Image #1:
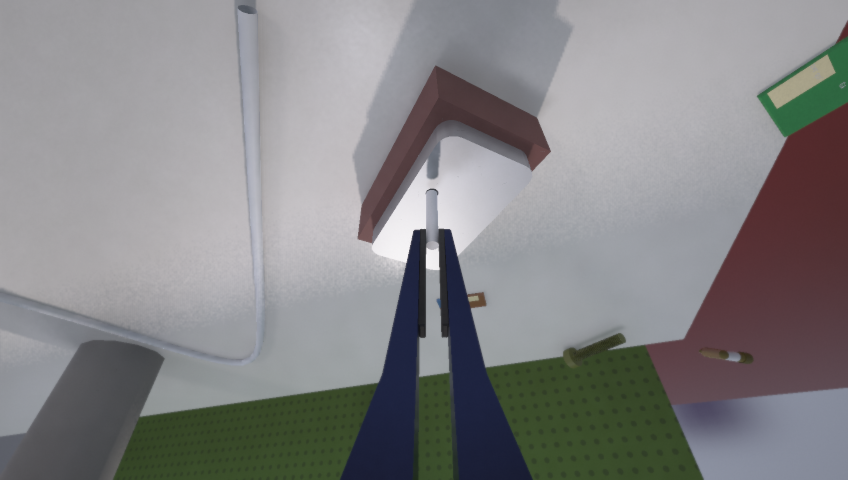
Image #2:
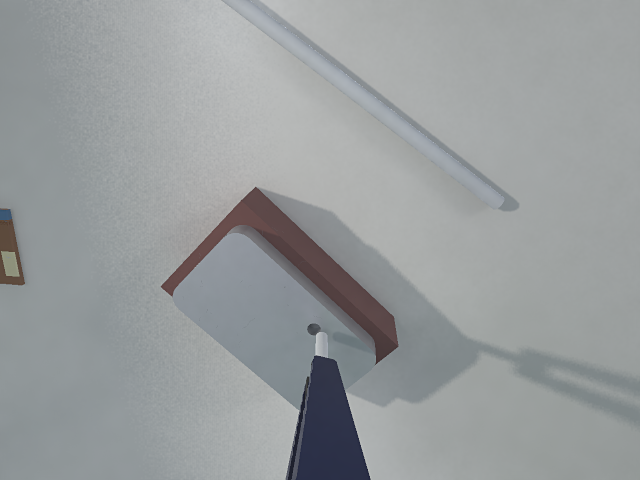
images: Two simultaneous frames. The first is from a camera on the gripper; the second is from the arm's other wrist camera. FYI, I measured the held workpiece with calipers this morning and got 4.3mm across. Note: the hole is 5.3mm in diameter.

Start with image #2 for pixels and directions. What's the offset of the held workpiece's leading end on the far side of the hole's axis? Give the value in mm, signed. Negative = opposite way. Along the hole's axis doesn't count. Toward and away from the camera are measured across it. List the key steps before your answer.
Image #2: leading end at (321, 336), hole at (314, 329)
Image #1: leading end at (431, 194), hole at (432, 193)
Let g be the gap along the axis, d the offset away from image #2's camera, and s the offset to the right in image #2
s ≈ 3.3 mm
In image #2 it looks 2.1 mm out along the axis: 0.52 g + 0.85 d - 0.02 s = 2.1
In image #1 it looks 0.3 mm out along the axis: 0.69 g - 0.06 d - 0.72 s = 0.3
Solving: g = 3.9 mm, d = 0.2 mm
Final answer: +0.2
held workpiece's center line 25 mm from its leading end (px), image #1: (432, 240)
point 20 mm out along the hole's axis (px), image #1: (434, 230)
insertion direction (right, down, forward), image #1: [-0.02, -0.78, 0.63]
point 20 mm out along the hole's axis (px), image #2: (308, 360)
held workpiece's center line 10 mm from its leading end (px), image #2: (321, 352)
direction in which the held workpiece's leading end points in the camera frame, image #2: [0.00, -0.32, 0.95]
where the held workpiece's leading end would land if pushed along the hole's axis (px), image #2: (322, 331)
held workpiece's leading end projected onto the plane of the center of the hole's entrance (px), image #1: (431, 187)
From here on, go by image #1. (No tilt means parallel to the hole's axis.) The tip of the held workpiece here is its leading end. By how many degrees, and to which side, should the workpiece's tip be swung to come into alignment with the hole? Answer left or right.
2 degrees, left
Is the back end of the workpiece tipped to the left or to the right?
left
